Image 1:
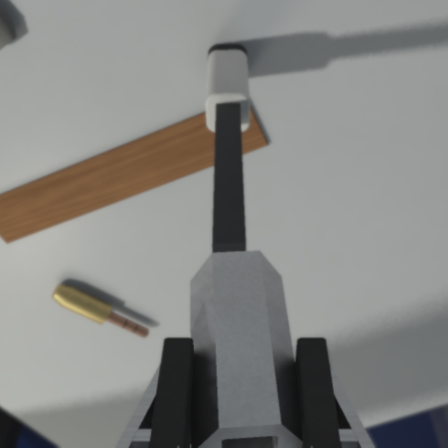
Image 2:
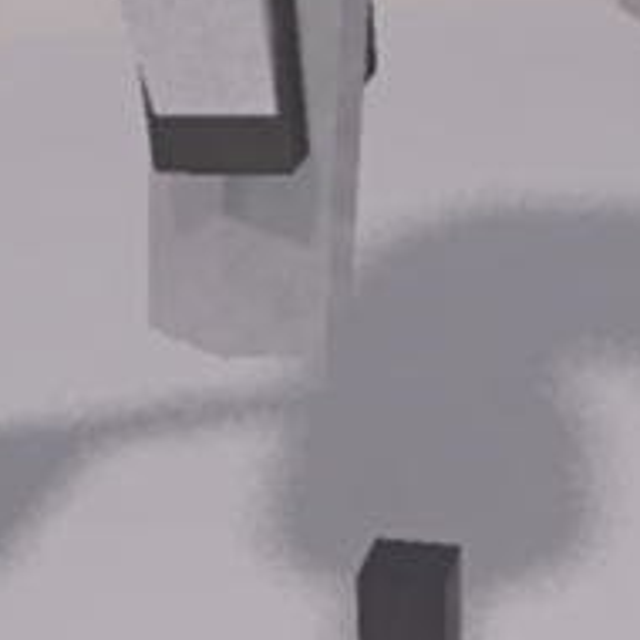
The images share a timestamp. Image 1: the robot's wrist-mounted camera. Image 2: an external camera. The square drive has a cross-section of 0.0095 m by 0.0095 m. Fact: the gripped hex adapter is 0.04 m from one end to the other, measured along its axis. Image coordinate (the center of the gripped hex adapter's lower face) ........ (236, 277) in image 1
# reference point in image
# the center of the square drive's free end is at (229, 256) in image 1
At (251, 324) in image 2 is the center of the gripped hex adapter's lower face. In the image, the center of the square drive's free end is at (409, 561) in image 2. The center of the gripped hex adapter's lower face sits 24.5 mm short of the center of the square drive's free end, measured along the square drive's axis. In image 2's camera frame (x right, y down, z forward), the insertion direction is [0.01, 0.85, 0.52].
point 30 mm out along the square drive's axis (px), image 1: (230, 342)
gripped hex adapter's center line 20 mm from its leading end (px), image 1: (242, 353)
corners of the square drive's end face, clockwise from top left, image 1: (211, 243), (246, 243), (246, 268), (212, 268)
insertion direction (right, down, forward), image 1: [-0.03, -0.63, 0.77]
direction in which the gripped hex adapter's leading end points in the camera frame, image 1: [-0.07, -0.69, 0.72]
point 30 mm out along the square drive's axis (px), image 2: (404, 288)
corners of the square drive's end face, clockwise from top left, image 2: (375, 537), (462, 545), (444, 587), (354, 579)
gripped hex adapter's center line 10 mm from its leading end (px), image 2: (253, 227)
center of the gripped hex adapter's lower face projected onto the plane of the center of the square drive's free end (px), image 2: (264, 540)
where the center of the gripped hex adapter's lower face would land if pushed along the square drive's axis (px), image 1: (234, 210)
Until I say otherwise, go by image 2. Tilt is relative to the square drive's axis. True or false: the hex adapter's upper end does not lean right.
false
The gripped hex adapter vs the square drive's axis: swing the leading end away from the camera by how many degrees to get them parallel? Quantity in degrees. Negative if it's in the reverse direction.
1
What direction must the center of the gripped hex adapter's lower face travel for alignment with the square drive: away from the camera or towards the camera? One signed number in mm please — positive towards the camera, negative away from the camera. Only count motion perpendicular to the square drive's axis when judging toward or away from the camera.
6
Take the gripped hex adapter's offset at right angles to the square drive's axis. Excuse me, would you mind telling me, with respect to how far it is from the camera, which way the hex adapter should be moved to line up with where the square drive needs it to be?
Nearer the camera
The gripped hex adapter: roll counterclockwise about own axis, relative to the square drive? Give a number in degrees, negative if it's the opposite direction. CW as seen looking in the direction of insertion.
0
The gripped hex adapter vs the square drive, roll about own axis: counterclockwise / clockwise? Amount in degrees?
0°
